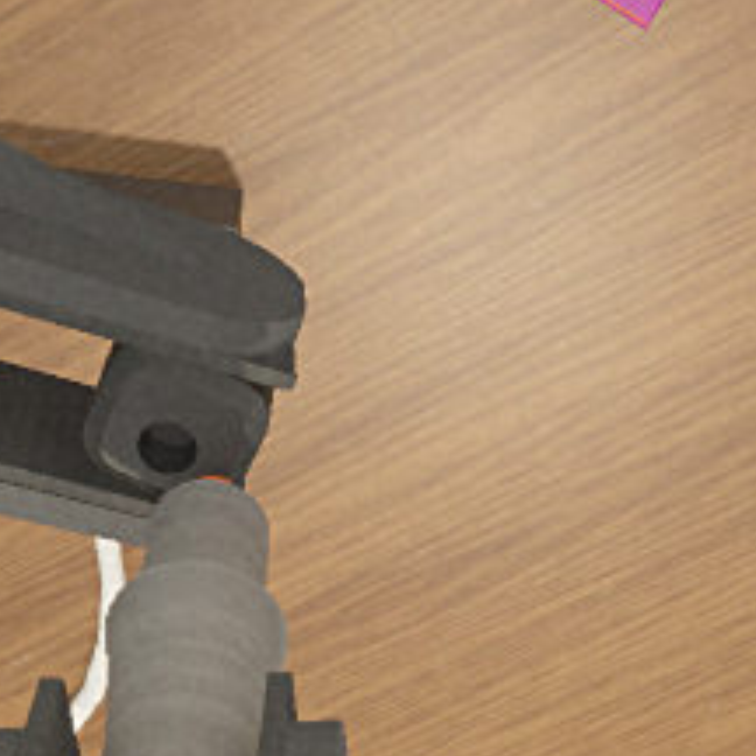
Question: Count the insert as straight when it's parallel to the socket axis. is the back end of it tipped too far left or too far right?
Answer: right
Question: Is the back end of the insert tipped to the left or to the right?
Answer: right
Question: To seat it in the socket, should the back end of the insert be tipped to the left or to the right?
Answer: left
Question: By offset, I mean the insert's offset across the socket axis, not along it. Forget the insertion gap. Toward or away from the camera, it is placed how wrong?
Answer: Too far away from the camera
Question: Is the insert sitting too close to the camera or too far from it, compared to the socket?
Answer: Too far
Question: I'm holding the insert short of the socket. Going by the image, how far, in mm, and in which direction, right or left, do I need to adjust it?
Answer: 5.8 mm, left
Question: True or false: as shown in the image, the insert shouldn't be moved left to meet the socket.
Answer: False
